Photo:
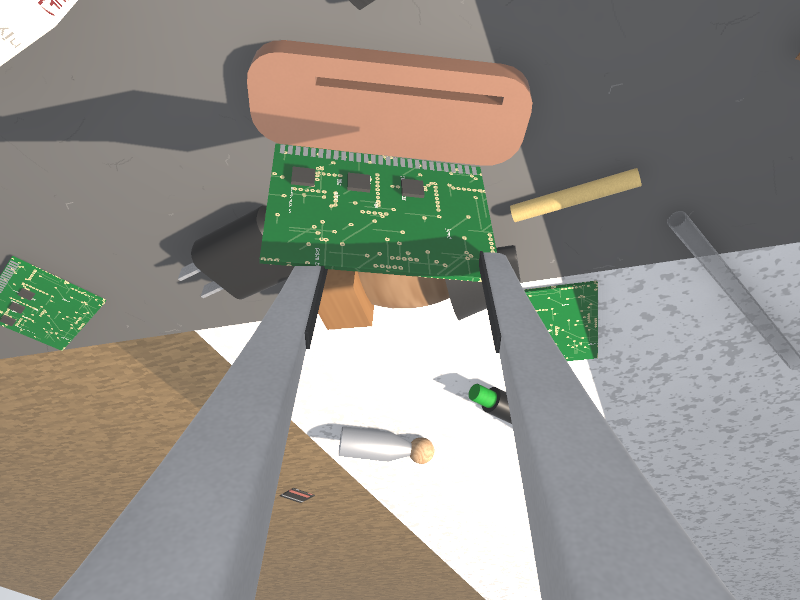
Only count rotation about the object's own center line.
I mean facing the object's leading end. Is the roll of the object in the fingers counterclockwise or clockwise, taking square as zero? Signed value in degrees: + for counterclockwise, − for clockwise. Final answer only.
9.6
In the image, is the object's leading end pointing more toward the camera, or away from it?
away
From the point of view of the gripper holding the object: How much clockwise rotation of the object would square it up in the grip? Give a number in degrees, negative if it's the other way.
-9.6
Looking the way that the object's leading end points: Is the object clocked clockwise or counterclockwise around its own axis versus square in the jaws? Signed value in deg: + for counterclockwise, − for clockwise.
-9.6
